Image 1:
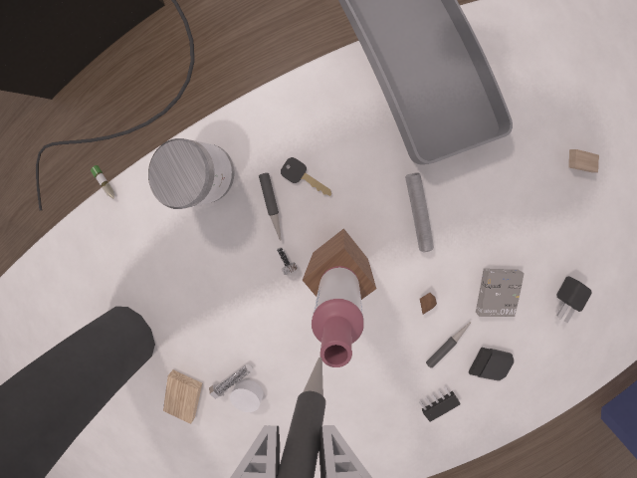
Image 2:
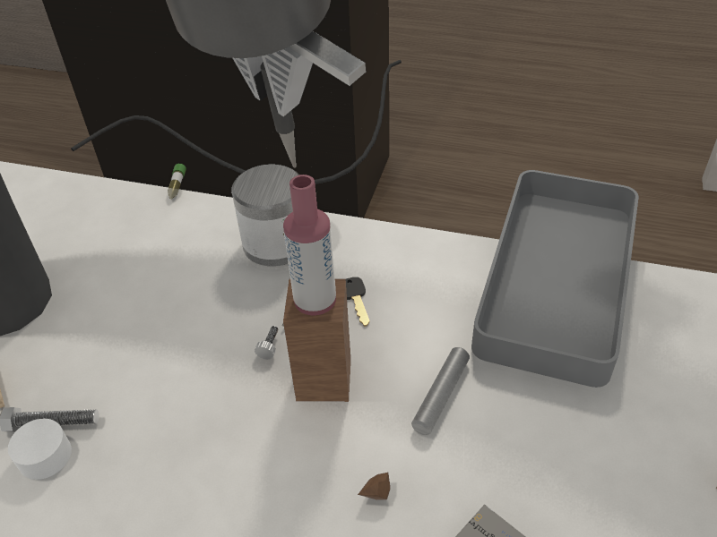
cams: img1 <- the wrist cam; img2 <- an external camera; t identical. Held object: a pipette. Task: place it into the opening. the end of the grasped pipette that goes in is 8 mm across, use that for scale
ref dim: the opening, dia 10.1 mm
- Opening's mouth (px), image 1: [336, 354]
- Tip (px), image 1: [320, 358]
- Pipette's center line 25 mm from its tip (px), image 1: [311, 400]
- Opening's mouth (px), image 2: [301, 182]
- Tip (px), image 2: [294, 166]
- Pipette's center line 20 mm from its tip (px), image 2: [287, 136]
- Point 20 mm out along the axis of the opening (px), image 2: [298, 151]
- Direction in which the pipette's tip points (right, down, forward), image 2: [0.13, 0.68, 0.72]
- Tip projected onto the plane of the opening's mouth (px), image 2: [295, 176]
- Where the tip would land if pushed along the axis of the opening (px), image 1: [321, 351]

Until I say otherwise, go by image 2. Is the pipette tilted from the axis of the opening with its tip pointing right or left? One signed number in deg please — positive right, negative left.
5

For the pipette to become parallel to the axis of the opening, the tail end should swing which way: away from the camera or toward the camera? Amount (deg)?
Away, 1°

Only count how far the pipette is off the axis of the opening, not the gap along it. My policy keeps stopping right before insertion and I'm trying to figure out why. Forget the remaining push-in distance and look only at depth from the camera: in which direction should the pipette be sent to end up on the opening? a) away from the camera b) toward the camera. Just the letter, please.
b
